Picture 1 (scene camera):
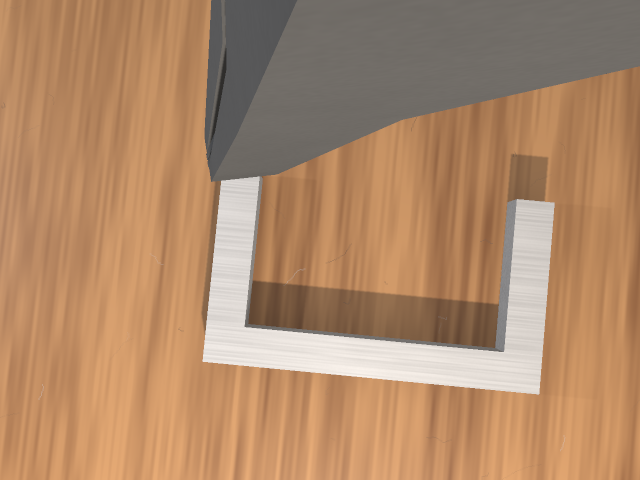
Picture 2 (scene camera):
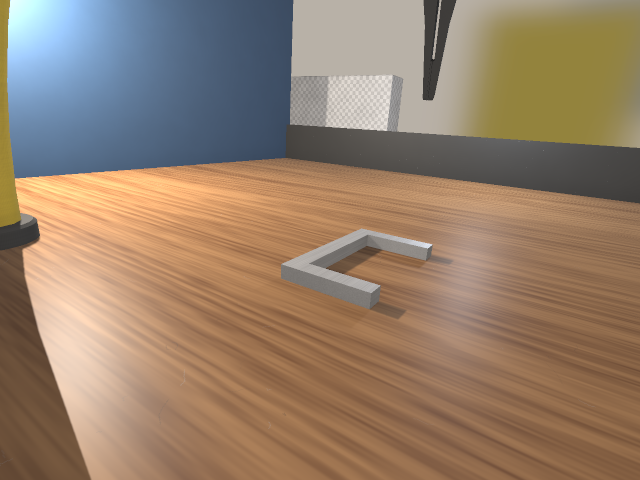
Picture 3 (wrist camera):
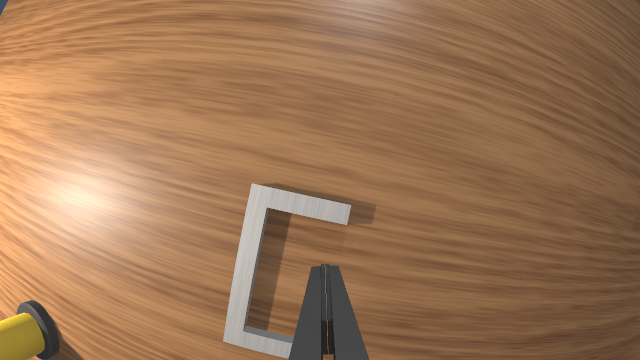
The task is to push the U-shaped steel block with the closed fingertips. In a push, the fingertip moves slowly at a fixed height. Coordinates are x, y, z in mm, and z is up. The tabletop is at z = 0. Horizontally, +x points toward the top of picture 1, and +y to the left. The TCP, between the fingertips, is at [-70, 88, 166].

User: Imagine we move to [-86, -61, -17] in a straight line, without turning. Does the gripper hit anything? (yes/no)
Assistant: yes
